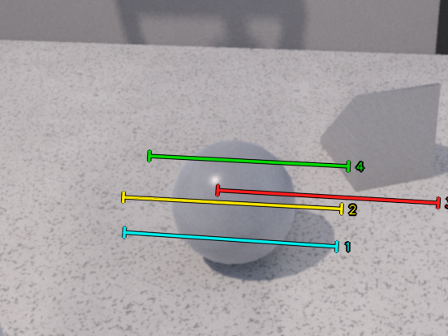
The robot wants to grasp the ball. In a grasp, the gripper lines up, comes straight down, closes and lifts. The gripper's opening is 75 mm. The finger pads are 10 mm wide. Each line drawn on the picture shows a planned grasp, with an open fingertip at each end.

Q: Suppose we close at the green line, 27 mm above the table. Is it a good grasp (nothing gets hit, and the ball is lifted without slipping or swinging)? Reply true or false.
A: false
